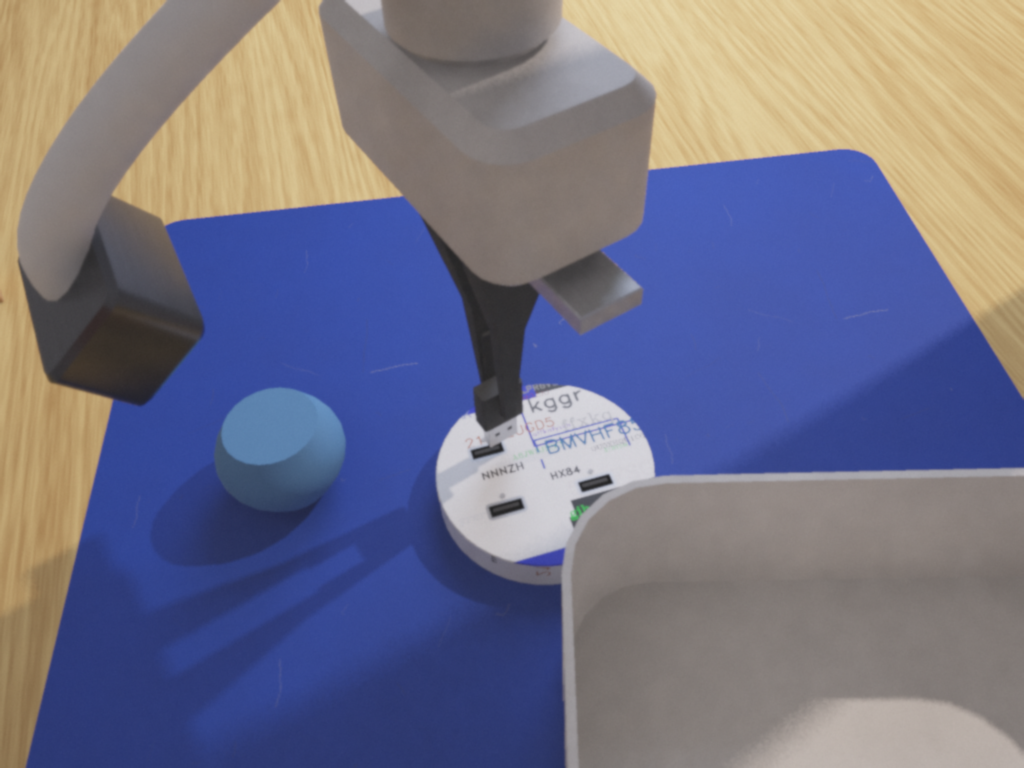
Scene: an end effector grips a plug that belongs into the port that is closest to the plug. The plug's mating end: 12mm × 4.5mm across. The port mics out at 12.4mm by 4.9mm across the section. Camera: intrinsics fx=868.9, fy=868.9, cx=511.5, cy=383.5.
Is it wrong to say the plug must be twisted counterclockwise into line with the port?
Yes
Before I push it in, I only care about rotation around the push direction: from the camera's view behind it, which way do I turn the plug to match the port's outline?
Clockwise
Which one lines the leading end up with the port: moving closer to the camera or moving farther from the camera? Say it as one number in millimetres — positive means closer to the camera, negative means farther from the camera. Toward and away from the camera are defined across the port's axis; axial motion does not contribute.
0.6
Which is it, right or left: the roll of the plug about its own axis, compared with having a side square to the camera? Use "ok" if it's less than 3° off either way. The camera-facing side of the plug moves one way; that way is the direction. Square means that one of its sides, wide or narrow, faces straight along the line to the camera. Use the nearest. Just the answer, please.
right
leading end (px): (500, 436)
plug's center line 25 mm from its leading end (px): (498, 393)
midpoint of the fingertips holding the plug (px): (498, 405)
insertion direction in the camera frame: [0.05, 0.64, 0.77]
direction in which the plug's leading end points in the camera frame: [0.03, 0.64, 0.77]
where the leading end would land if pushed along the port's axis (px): (502, 447)
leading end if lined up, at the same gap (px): (486, 439)
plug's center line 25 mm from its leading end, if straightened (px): (496, 394)
